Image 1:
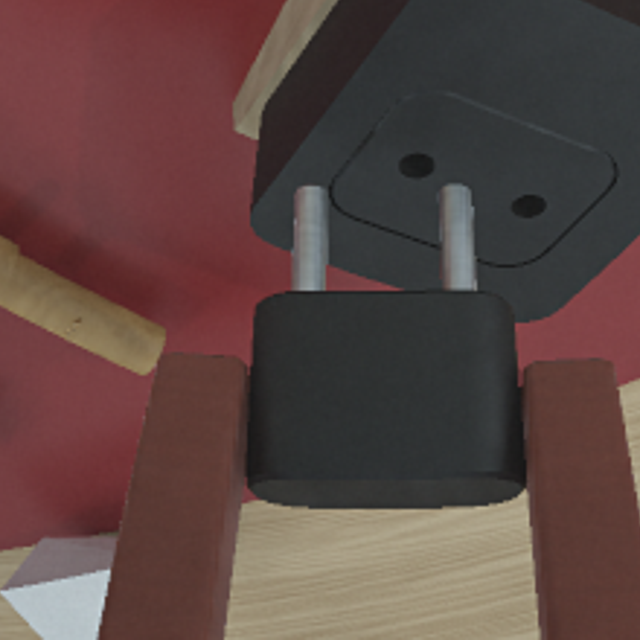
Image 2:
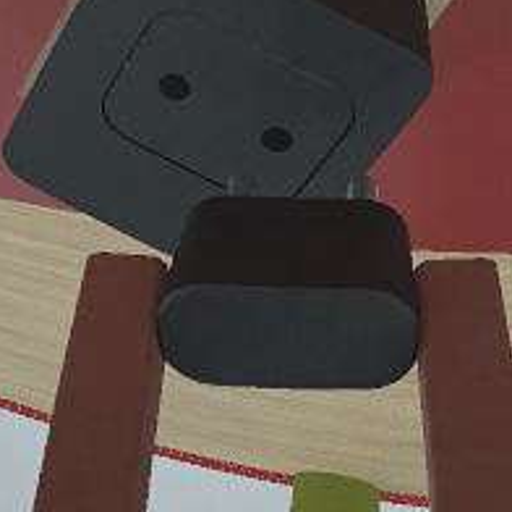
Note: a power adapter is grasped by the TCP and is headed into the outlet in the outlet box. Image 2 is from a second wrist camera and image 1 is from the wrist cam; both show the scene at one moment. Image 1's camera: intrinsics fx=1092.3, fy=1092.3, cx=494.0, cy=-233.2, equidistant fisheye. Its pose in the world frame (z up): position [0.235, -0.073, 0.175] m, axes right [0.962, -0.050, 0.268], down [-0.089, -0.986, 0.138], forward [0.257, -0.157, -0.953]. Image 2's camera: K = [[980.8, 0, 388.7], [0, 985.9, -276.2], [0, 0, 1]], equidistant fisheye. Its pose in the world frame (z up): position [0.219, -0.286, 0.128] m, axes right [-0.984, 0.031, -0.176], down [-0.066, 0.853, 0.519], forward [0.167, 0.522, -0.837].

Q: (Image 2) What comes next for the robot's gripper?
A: Tilt the power adapter's rear end 12 degrees away from the camera, pivoting on its tip. Turn it 31 degrees clockwise, as seen from its rear end. Shift the power adapter 13.9 mm left and 5.9 mm towards the camera. Then guide it straight in.
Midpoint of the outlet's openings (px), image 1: (474, 187)
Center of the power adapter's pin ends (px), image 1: (383, 190)
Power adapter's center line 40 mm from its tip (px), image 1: (386, 477)
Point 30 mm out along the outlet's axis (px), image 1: (491, 358)
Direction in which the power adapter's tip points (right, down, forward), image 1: [-0.06, -0.62, 0.78]
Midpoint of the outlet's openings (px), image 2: (226, 114)
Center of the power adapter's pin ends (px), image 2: (303, 184)
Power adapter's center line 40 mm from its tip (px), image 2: (287, 332)
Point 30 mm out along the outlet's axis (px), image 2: (198, 241)
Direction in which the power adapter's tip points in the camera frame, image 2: [-0.03, -0.03, 1.00]
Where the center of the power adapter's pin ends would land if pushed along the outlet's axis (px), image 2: (305, 155)
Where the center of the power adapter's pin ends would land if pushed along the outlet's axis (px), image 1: (382, 151)

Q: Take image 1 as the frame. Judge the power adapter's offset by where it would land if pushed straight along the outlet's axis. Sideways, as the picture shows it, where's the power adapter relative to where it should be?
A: Too far left

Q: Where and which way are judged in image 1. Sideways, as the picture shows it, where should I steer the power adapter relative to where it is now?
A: Further right
